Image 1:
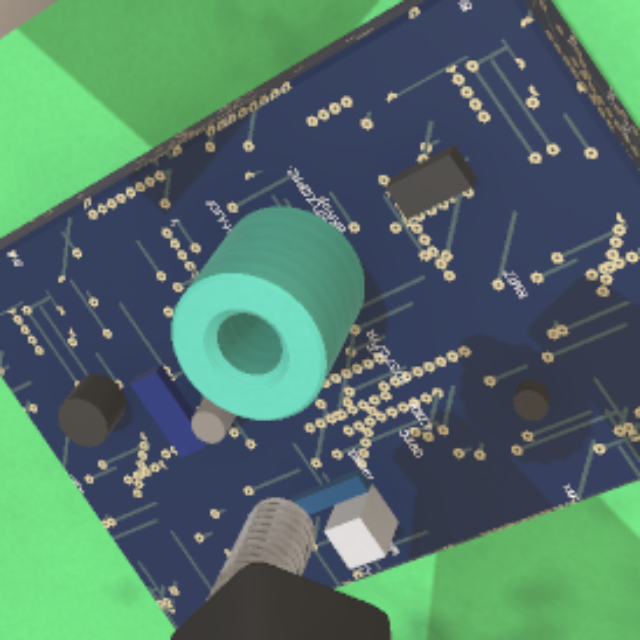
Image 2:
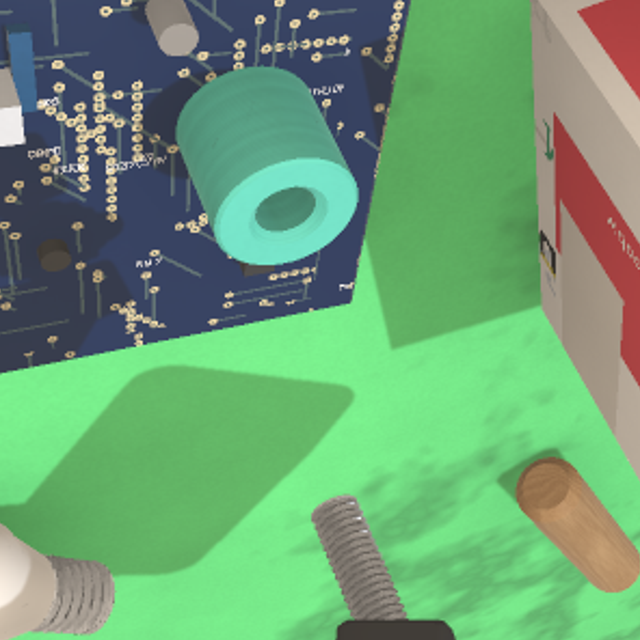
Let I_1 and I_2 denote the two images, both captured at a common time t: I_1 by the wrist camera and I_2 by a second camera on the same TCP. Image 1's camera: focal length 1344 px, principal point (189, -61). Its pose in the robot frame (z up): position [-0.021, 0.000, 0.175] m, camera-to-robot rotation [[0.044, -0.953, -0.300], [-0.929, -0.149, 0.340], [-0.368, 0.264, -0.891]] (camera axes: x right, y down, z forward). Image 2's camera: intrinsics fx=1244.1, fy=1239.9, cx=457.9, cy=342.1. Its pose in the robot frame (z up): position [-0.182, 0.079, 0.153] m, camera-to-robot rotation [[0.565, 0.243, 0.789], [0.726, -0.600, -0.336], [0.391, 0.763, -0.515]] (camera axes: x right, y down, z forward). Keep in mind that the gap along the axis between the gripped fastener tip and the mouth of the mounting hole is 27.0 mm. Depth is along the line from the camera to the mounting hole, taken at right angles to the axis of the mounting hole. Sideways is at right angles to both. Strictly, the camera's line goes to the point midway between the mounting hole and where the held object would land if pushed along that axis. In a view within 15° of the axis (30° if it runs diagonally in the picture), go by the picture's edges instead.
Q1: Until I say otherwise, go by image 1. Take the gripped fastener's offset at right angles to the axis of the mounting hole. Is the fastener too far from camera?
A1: No
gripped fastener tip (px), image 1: (283, 526)
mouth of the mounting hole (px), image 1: (245, 349)
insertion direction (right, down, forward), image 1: [0.37, -0.26, 0.89]
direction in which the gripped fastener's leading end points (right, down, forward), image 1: [0.35, -0.23, 0.91]
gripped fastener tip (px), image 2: (333, 507)
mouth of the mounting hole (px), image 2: (288, 216)
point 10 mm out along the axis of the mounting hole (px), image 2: (321, 288)
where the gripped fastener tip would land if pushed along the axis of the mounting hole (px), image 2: (249, 302)
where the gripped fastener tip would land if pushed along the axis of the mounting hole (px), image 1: (376, 328)
